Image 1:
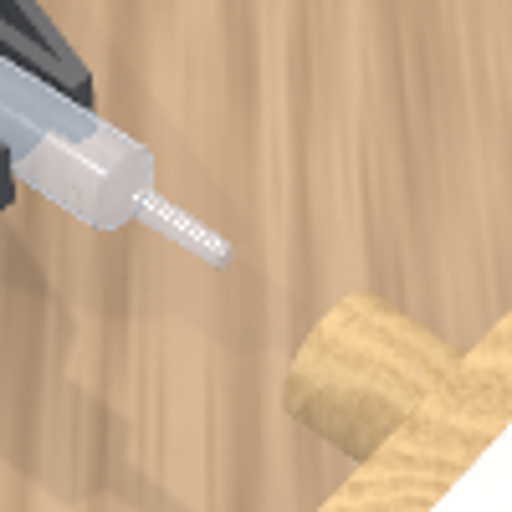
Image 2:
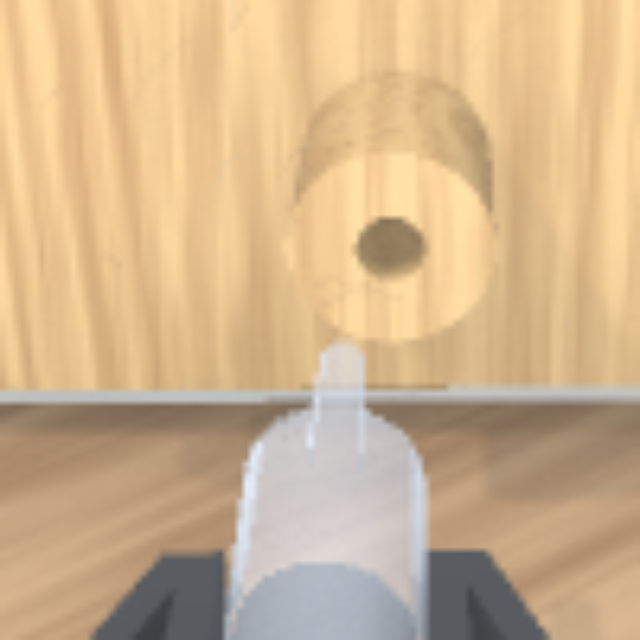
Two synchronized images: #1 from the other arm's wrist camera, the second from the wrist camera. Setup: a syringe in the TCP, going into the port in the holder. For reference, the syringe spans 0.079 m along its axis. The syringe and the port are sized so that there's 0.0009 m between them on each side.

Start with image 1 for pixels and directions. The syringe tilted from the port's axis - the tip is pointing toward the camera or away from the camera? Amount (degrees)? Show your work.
Tip at (225, 256)
30 mm back along its center line: (68, 154)
If it were straight, that would be at (70, 152)
The difference has a component of 0.7 px toward the camera
At about 3.4 px/mm, that's 0.7 / 3.4 = 0.2 mm
Its tail end leans asin(0.2 / 30) = 0° that way
=> 0°
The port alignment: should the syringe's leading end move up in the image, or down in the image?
Down
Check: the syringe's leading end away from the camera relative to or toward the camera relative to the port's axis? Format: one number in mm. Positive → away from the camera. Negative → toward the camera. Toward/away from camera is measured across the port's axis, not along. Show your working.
Image 1: tip at (225, 256), port at (329, 352)
Image 2: tip at (342, 361), port at (390, 249)
Let g be the gap along the axis, d the offset away from image 1's camera, and s the offset downward in image 1
s ≈ -2.9 mm
In image 1 it looks 19.6 mm out along the axis: 0.94 g - 0.35 d = 19.6
In image 2 it looks 9.8 mm out along the axis: 0.43 g + 0.82 d + 0.39 s = 9.8
Solving: g = 21.6 mm, d = 2.0 mm
=> 2.0
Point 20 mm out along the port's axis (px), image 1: (218, 276)
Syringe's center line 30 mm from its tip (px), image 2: (329, 563)
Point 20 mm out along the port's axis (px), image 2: (384, 348)
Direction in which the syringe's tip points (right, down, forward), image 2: [-0.04, -0.52, 0.85]
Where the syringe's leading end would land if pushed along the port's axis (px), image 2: (354, 252)
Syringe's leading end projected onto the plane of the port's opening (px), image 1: (346, 337)
